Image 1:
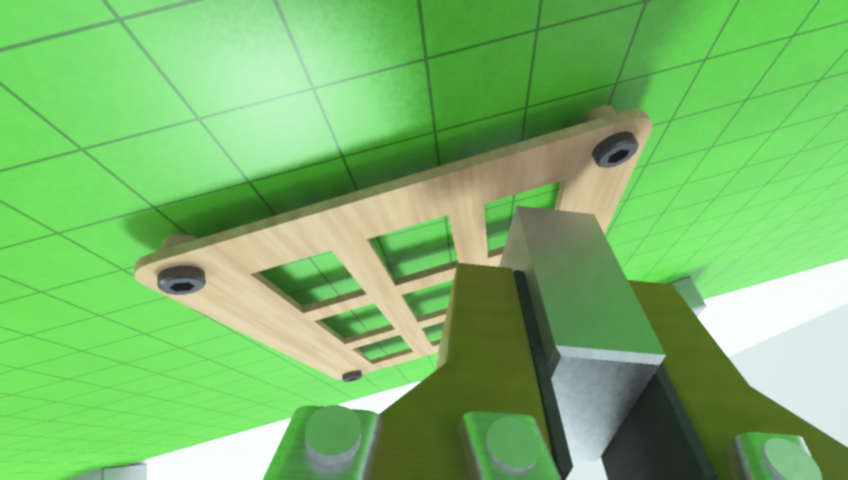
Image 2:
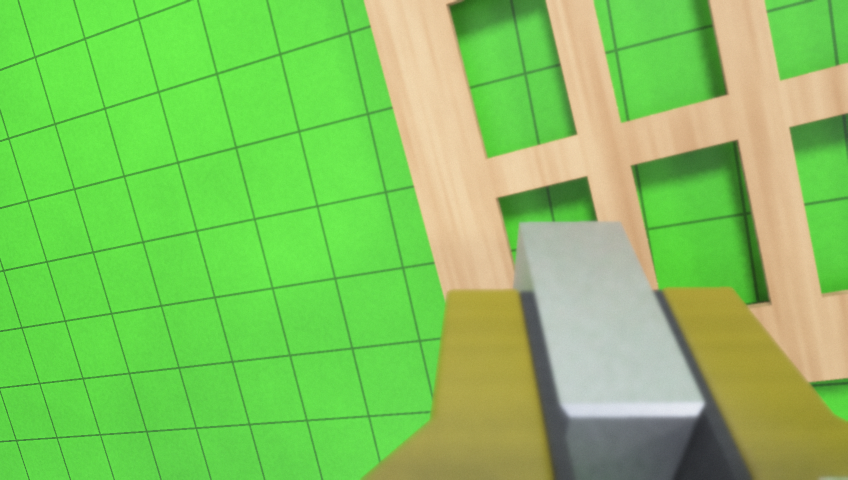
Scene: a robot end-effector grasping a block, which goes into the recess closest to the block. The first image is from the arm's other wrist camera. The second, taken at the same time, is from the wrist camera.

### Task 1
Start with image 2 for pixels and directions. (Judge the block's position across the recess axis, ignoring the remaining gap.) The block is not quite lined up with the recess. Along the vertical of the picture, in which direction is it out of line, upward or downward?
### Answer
Downward
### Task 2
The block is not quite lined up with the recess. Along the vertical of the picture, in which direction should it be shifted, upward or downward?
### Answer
Upward
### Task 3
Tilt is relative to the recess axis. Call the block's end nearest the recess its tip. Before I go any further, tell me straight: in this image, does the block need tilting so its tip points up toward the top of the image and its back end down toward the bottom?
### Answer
No
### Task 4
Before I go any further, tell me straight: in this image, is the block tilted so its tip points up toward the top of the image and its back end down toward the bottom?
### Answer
Yes
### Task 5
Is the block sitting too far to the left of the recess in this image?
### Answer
No
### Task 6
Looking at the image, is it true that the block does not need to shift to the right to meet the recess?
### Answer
Yes
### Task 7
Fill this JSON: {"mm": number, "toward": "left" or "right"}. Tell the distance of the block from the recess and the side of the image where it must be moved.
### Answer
{"mm": 0.8, "toward": "left"}
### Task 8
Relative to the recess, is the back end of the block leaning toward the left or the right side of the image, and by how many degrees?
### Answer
Toward the right side, 16.3 degrees
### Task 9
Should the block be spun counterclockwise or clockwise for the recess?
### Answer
Counterclockwise
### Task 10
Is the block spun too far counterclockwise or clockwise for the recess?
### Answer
Clockwise
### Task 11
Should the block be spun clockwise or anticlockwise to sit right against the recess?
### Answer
anticlockwise
